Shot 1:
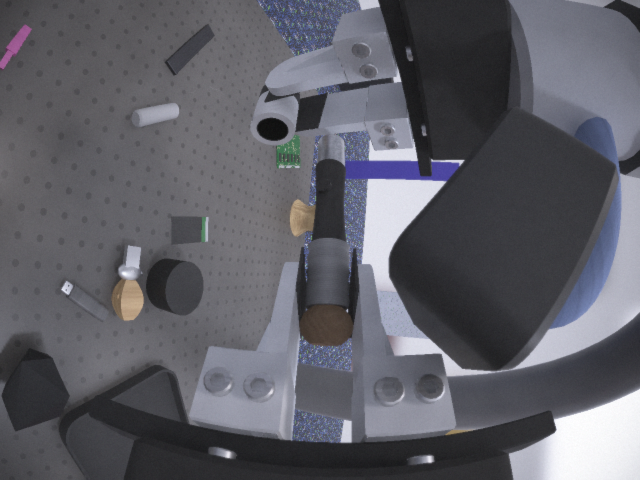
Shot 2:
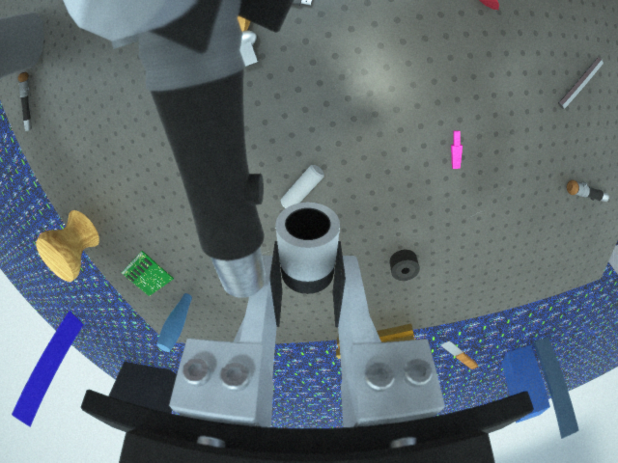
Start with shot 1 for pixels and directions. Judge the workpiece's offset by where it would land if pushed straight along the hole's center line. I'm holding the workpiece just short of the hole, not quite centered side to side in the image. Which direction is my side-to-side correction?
Leftward.

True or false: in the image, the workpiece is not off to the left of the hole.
True

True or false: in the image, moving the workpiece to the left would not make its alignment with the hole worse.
True

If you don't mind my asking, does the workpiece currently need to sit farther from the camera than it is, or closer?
closer

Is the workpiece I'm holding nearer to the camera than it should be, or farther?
It's farther than it should be.

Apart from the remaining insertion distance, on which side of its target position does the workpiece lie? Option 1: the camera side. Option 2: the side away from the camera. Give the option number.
2
